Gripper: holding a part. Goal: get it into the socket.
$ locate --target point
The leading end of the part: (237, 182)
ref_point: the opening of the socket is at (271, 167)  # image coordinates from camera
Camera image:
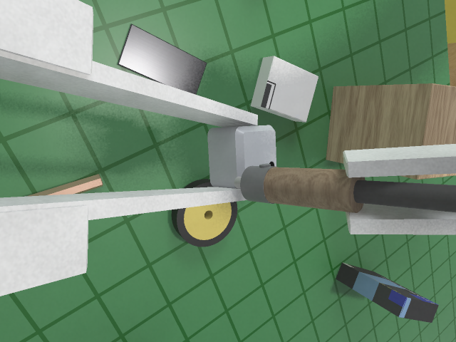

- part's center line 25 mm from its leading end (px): (296, 186)
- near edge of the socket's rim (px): (268, 166)
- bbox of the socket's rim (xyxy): [268, 161, 274, 172]
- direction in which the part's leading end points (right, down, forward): [-0.74, -0.03, 0.67]
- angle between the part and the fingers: 26°
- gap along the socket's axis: 0.03 cm
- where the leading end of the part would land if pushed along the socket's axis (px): (237, 182)

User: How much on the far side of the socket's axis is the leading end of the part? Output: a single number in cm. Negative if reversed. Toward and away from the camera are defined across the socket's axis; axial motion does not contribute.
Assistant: -2.42

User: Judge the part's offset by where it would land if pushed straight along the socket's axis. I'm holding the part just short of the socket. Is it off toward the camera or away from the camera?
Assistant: It's off toward the camera.

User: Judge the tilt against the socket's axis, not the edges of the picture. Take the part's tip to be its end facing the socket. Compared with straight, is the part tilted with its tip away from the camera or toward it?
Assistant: It's tilted with its tip away from the camera.

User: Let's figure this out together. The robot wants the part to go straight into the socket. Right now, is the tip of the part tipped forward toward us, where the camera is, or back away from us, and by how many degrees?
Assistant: Back away from us, 4 degrees.

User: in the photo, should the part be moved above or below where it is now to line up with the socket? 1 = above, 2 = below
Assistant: 1
